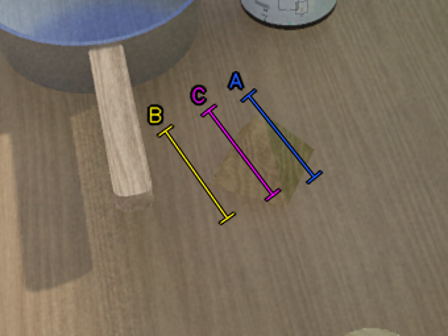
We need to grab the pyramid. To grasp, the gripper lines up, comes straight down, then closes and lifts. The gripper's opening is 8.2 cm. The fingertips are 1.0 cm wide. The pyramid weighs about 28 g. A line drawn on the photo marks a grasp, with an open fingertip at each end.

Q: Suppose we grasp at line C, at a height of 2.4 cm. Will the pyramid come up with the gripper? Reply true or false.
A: false
